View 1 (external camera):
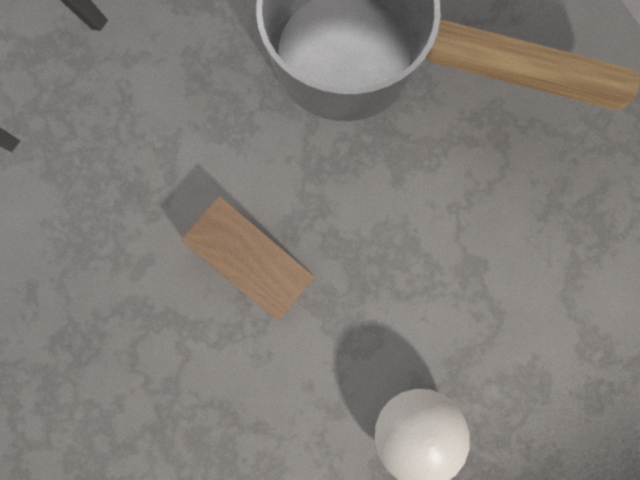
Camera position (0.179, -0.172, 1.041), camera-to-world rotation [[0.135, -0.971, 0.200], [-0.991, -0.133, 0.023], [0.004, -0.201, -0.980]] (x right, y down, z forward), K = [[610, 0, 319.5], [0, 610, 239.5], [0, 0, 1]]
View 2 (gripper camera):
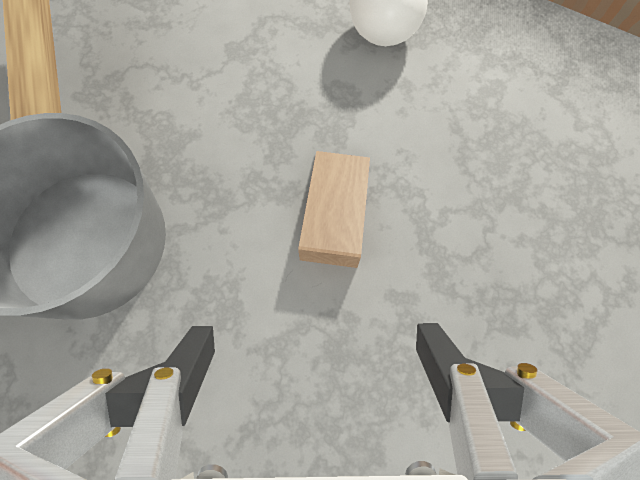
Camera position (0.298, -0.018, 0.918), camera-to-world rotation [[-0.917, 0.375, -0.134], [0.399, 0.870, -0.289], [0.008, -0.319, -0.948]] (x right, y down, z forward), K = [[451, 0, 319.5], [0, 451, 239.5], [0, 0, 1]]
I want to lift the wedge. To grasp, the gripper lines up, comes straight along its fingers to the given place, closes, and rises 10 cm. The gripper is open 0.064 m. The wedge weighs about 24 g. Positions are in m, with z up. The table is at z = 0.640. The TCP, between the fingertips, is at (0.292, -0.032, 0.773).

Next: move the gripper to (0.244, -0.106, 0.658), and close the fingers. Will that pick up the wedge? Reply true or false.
true

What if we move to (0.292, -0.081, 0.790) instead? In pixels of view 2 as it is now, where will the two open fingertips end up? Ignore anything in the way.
(150, 187) and (355, 185)

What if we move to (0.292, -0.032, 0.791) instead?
(200, 332) and (429, 329)

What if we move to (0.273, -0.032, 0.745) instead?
(277, 327) and (445, 325)

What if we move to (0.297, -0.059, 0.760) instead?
(183, 280) and (361, 278)
